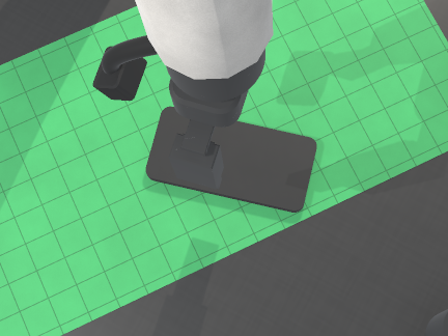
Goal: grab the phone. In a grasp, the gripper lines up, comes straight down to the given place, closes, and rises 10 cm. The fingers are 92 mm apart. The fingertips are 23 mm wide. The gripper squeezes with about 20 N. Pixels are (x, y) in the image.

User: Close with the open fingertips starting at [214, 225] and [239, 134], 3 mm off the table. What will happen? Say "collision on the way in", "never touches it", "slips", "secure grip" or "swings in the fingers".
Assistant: collision on the way in
